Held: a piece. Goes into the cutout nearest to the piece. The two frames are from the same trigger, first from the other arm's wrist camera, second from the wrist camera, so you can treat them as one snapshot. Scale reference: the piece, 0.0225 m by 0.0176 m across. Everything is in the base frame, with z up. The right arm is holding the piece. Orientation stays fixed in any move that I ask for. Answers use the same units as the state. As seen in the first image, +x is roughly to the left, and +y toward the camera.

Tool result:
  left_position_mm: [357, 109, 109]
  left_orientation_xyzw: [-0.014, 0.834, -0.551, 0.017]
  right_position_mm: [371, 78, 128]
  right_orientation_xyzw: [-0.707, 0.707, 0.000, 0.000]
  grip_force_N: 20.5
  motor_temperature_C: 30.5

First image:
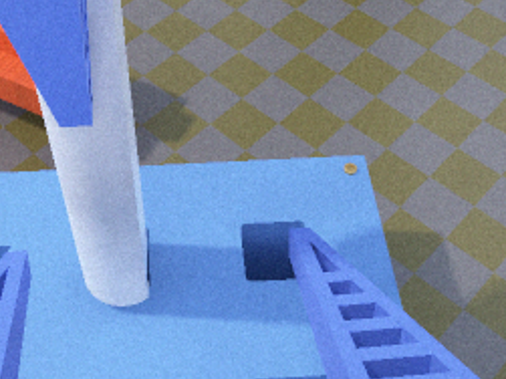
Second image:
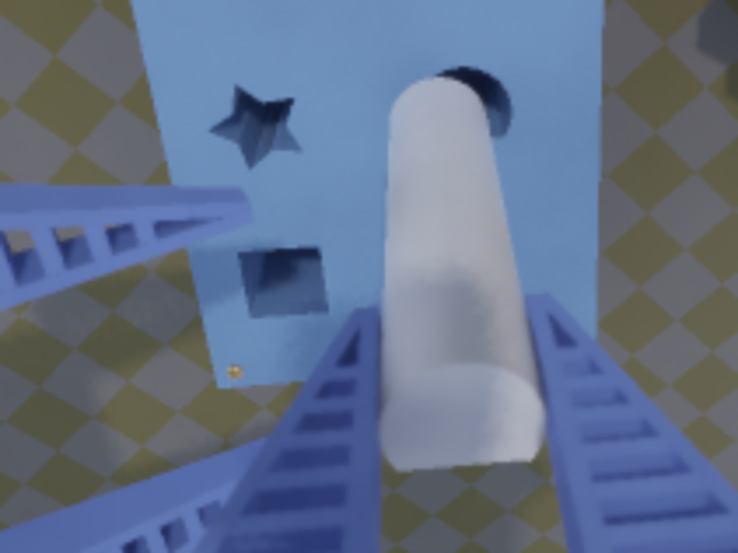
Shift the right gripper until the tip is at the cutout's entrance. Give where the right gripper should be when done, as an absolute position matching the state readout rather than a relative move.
[371, 72, 124]

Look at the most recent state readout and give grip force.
20.5 N

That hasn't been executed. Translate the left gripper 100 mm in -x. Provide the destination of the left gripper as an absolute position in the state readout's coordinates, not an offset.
[257, 109, 109]
